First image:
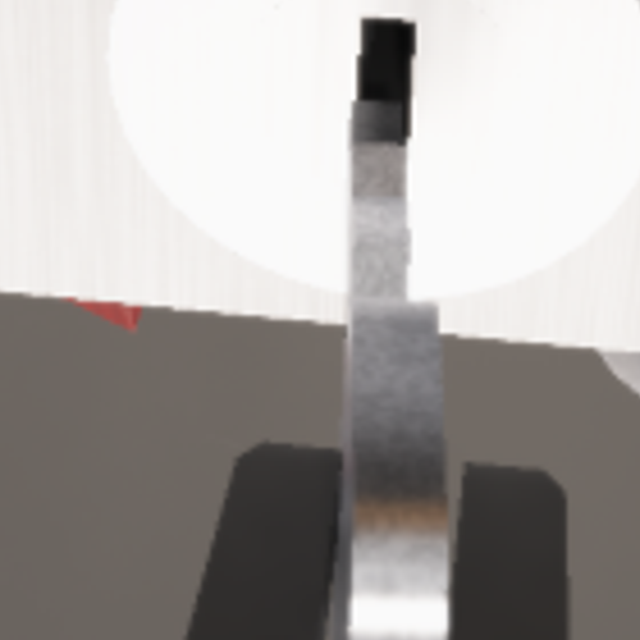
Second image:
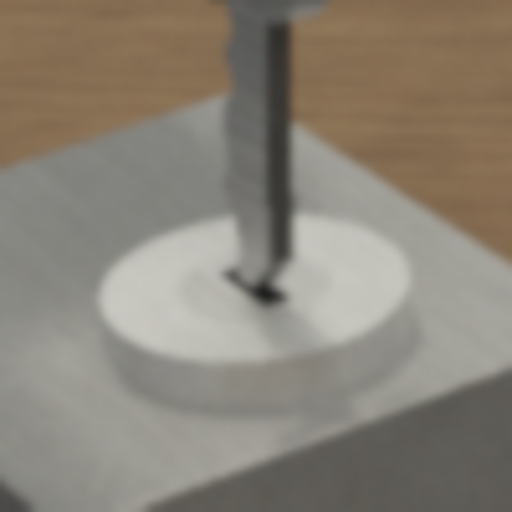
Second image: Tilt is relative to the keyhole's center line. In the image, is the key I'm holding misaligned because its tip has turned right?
No
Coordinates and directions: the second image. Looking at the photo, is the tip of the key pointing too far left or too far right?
It's pointing too far left.
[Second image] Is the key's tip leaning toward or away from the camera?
It's leaning toward the camera.
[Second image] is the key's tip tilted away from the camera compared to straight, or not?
no
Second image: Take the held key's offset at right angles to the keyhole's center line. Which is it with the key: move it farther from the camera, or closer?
Move it farther from the camera, 1.4 mm.
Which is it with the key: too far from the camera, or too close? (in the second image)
Too close to the camera, 1.4 mm.
